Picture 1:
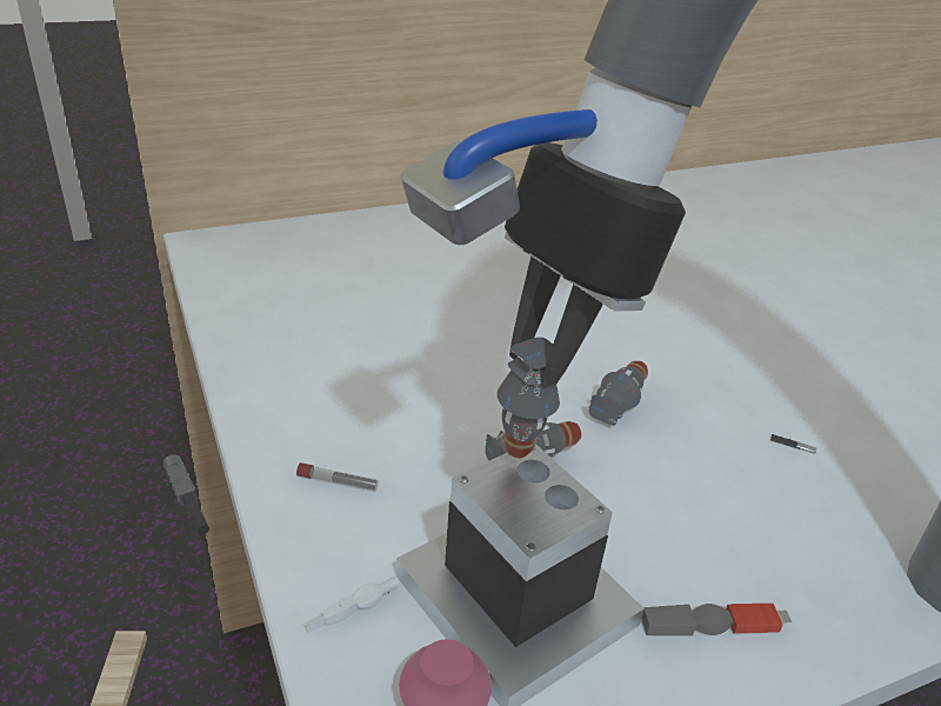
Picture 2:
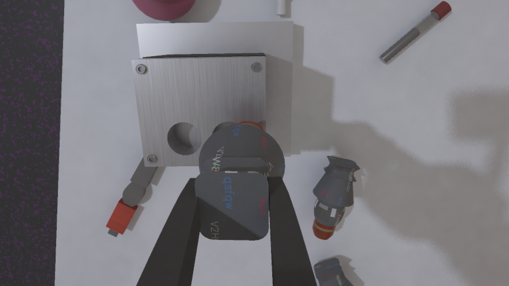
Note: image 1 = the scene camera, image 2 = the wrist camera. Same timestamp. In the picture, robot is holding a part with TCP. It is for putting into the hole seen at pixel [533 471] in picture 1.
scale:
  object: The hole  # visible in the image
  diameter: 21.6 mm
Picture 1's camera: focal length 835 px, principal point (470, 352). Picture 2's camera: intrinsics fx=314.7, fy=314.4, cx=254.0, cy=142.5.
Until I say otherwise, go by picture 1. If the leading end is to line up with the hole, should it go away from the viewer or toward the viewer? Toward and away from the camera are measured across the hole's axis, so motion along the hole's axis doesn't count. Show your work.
Picture 1: leading end at (517, 449), hole at (533, 471)
Picture 2: leading end at (248, 135), hole at (228, 138)
Let g be the gap along the axis, d the offset away from picture 1's camera, and s the offset to the right in picture 1
s ≈ -12.3 mm
In picture 1 it looks 11.8 mm out along the axis: 0.73 g + 0.68 d + 0.01 s = 11.8
In picture 2 it looks 10.4 mm across the axis (right is positive): 0.89 d - 0.45 s = 10.4
Solving: g = 11.2 mm, d = 5.5 mm
Answer: toward
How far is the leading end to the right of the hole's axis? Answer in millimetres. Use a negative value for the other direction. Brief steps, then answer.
Leading end at (517, 449), hole at (533, 471)
Gap along the axis ≈ 11.3 mm
Pushed straight in, it lands at (515, 462)
Its miss has a component of 19.0 px to the left
Scale that way ≈ 1.54 px/mm
Offset = 19.0 / 1.54 = 12.3 mm
Answer: -12.3
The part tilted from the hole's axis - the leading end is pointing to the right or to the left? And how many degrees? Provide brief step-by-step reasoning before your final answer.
Leading end at (517, 449)
50 mm back along its center line: (530, 389)
If it were straight, that would be at (525, 389)
The difference has a component of 5.2 px to the right
At about 1.64 px/mm, that's 5.2 / 1.64 = 3.2 mm
Its rear end leans asin(3.2 / 50) = 4° that way, so its leading end points to the left
Answer: 4 degrees left
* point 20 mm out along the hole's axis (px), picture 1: (536, 448)
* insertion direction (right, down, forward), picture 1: [-0.06, 0.81, 0.58]
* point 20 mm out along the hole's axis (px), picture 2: (225, 148)
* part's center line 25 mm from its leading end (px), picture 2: (244, 151)
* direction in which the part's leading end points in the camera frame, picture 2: [0.05, -0.34, 0.94]
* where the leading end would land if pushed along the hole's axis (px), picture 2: (248, 130)
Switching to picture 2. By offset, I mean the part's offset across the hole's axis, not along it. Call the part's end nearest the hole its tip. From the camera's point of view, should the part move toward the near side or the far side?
Toward the far side.
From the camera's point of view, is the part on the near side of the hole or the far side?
The near side.
